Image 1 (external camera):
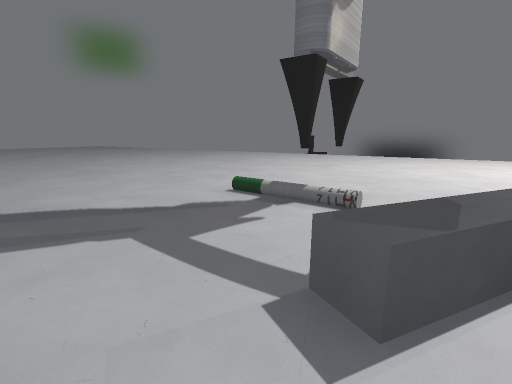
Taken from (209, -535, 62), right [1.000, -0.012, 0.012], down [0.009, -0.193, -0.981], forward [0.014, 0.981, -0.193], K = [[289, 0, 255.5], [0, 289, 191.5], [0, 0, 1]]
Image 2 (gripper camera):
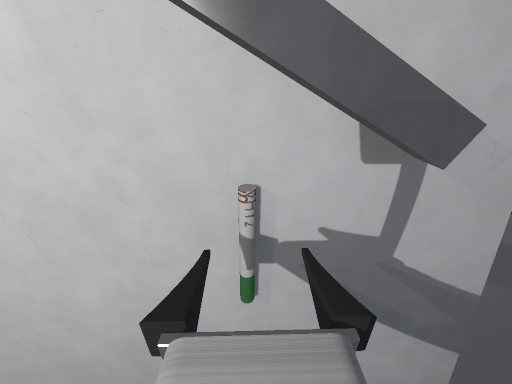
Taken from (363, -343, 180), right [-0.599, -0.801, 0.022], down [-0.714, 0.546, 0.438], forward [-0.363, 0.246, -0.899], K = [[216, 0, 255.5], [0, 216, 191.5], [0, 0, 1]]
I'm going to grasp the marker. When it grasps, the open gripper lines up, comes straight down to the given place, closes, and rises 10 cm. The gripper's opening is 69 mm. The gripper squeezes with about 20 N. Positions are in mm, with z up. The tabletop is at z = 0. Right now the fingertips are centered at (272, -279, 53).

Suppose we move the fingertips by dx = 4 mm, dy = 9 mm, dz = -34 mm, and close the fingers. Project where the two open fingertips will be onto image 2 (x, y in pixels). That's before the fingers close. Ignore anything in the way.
(206, 228) and (283, 227)

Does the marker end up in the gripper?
No

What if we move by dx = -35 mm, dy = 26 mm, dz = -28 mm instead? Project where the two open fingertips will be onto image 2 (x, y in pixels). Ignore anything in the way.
(219, 267) and (291, 265)

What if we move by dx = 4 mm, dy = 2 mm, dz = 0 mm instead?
(205, 249) and (296, 248)
